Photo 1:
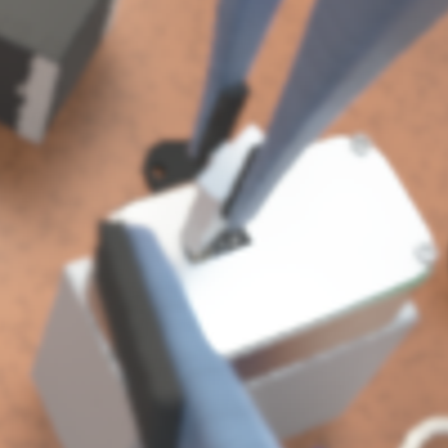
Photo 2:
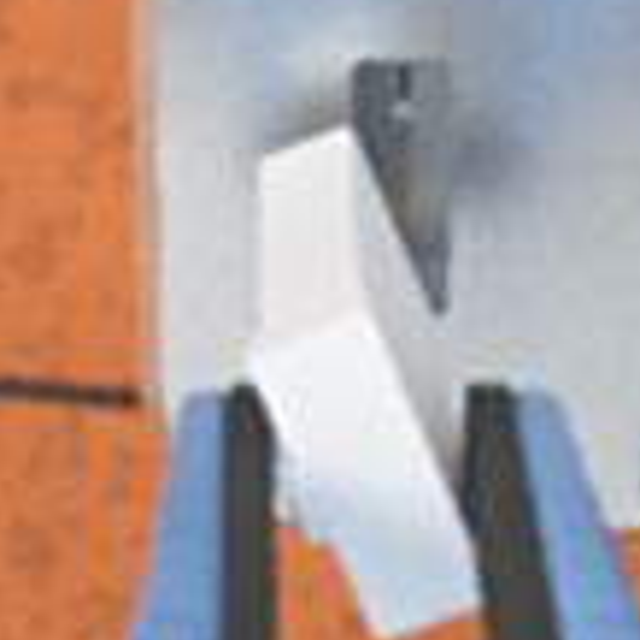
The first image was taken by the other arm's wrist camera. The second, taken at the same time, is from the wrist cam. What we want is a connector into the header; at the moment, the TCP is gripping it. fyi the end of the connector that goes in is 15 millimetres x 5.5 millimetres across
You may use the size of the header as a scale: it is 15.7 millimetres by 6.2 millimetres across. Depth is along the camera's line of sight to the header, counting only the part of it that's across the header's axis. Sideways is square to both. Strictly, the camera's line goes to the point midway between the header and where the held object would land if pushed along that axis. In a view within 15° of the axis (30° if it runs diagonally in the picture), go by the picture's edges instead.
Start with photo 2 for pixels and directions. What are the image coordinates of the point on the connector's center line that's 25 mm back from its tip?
[372, 471]
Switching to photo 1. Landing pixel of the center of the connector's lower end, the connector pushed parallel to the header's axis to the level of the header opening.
[203, 237]
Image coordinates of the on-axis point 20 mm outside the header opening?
[243, 192]
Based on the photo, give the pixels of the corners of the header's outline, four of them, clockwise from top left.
[178, 243], [243, 220], [257, 245], [191, 268]
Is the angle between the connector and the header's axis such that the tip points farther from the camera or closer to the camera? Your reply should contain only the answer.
Farther
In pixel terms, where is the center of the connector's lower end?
[209, 223]
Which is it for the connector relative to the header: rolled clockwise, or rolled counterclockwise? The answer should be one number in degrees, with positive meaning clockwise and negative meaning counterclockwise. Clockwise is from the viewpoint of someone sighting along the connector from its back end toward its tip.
-22.8
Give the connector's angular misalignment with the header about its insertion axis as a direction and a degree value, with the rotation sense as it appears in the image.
anticlockwise 22.8 deg
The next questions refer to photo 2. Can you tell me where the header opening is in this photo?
[400, 190]
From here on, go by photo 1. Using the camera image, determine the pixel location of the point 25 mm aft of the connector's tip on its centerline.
[235, 166]
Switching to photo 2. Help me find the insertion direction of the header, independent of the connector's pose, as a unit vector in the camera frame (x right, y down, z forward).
[0.07, -0.36, 0.93]
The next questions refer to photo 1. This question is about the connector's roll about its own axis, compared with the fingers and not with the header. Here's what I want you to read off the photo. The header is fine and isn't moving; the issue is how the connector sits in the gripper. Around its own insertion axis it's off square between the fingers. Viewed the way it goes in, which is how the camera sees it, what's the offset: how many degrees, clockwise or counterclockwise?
22.8 degrees counterclockwise
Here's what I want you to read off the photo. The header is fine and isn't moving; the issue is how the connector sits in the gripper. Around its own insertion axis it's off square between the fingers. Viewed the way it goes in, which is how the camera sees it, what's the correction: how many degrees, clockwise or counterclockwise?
22.8 degrees clockwise
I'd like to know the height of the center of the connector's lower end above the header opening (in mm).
5 mm
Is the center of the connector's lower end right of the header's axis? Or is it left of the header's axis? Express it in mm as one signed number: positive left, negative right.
3
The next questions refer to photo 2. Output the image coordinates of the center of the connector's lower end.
[354, 255]
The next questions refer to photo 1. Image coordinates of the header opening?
[218, 244]
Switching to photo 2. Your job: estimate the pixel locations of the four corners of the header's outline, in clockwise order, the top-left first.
[350, 58], [457, 61], [449, 316], [346, 314]
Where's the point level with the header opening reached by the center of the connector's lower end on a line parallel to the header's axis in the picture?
[356, 225]
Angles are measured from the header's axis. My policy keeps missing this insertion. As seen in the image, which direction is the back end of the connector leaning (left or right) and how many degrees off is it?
Right, 4.1 degrees
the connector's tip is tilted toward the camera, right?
yes
